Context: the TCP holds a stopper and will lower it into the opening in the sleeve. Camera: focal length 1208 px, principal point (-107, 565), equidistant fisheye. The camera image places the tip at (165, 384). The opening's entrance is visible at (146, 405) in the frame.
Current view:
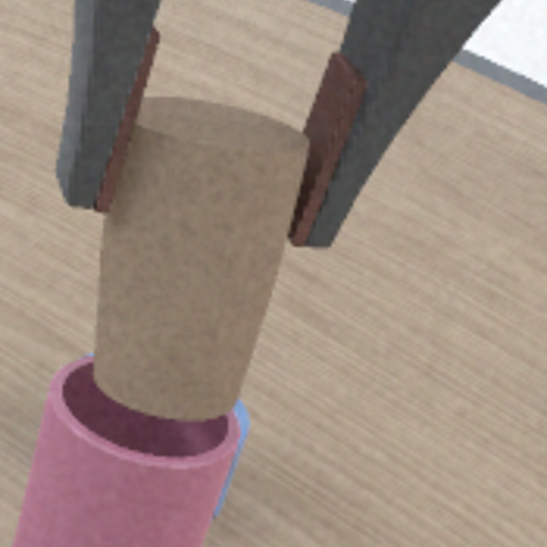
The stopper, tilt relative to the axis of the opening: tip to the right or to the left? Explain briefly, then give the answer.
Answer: Tip at (165, 384)
30 mm back along its center line: (204, 171)
If it were straight, that would be at (221, 181)
The difference has a component of 18.7 px to the left
At about 8.17 px/mm, that's 18.7 / 8.17 = 2.3 mm
Its tail end leans asin(2.3 / 30) = 4° that way, so its tip points to the right
Answer: Right

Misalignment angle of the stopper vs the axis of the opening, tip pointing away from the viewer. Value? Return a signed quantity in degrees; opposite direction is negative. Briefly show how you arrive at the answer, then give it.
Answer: If it were straight, the stopper would be seen about 60° from end-on
It's seen about 65° from end-on
Its tail end leans 65 - 60 = 5° away from the viewer, so its tip points toward the viewer
Answer: -5

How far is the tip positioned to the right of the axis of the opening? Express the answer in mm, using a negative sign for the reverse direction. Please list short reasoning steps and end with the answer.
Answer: Tip at (165, 384), opening at (146, 405)
Gap along the axis ≈ 3.3 mm
Pushed straight in, it lands at (159, 404)
Its miss has a component of 12.5 px to the right
Scale that way ≈ 7.4 px/mm
Offset = 12.5 / 7.4 = 1.7 mm
Answer: +1.7

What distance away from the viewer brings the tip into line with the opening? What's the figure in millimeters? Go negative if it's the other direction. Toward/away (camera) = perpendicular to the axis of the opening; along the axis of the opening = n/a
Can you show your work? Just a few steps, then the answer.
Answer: Tip at (165, 384), opening at (146, 405)
Gap along the axis ≈ 3.3 mm
Pushed straight in, it lands at (159, 404)
Its miss has a component of 5.0 px away from the viewer
Scale that way ≈ 3.81 px/mm
Offset = 5.0 / 3.81 = 1.3 mm
Answer: -1.3
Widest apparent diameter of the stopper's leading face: 146 px
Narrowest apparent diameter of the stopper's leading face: 63 px
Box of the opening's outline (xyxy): [62, 359, 228, 457]
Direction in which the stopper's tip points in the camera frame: [-0.07, 0.81, 0.58]
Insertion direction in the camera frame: [-0.11, 0.74, 0.66]
